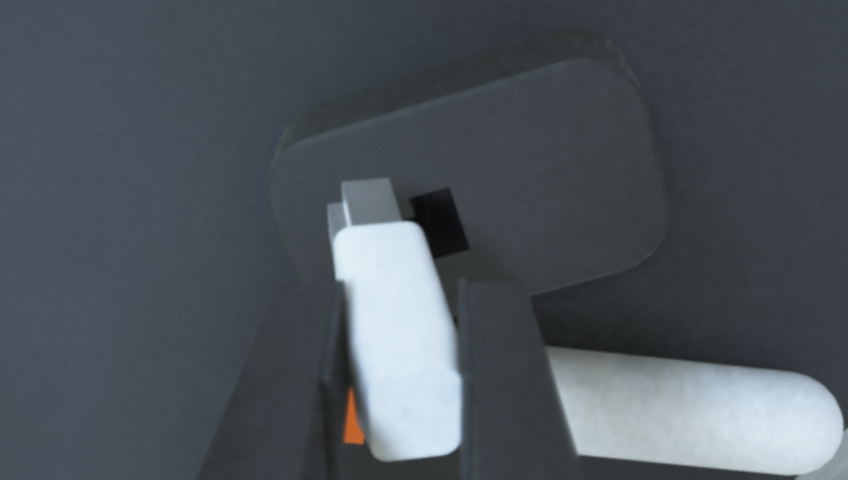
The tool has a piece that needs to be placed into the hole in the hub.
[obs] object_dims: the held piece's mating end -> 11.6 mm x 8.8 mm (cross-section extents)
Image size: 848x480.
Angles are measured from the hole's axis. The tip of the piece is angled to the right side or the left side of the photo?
It is angled to the left side.

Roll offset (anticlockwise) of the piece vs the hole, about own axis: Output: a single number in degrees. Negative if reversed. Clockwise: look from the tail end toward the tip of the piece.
-17

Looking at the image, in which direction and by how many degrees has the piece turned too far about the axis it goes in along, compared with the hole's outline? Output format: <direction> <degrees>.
clockwise 17

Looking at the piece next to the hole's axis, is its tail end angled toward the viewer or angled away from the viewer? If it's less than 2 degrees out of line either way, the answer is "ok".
ok

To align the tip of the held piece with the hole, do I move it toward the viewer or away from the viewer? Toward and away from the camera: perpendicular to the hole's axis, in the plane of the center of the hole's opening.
Away

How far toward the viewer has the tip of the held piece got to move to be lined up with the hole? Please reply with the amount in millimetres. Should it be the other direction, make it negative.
-8.3

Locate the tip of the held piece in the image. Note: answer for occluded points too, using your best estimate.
[366, 215]

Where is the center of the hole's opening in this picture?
[439, 224]

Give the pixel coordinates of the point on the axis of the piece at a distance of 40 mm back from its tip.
[408, 386]

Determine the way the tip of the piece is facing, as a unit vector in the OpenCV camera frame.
[-0.16, -0.48, 0.86]

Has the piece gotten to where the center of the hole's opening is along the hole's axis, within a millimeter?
No

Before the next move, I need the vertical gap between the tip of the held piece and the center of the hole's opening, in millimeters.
14.8 mm

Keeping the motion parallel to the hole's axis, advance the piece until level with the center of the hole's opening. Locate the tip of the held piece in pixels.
[372, 173]

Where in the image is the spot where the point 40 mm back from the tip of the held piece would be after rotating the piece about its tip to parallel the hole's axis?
[344, 383]
